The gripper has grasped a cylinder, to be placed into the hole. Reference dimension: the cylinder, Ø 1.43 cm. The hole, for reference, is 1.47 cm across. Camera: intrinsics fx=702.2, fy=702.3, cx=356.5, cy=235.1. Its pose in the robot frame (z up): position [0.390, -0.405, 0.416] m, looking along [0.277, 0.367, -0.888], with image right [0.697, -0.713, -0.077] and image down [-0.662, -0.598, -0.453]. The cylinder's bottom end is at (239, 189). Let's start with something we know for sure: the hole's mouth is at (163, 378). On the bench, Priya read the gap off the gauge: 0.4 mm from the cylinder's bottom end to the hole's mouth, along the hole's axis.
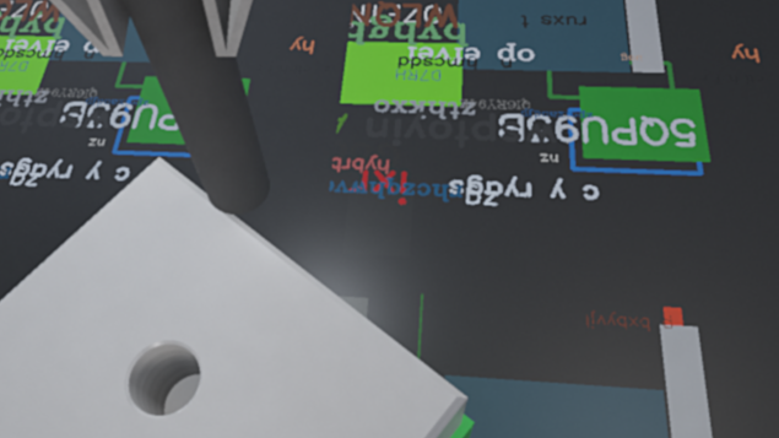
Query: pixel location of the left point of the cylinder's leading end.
(211, 189)
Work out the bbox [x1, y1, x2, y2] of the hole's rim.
[127, 343, 199, 415]
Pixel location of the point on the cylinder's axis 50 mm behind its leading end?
(182, 26)
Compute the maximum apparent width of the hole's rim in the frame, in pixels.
77 px
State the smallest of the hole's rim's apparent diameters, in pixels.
66 px
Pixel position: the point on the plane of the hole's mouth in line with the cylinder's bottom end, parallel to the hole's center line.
(239, 190)
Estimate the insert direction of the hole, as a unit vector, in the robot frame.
[0.00, 0.00, -1.00]
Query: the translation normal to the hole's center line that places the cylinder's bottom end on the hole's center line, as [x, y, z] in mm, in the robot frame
[-39.4, -21.5, 0.0]
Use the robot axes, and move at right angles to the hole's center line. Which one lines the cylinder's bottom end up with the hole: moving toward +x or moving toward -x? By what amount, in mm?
-x, 39 mm
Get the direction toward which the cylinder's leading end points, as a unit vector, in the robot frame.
[-0.04, 0.01, -1.00]
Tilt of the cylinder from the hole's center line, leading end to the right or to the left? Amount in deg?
Left, 2°
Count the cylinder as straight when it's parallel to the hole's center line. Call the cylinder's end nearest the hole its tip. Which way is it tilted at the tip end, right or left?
left
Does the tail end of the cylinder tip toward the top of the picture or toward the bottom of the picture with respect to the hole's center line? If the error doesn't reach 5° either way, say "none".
none
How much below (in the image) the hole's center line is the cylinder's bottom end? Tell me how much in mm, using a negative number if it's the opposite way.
-43
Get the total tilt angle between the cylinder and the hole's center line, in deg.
3°
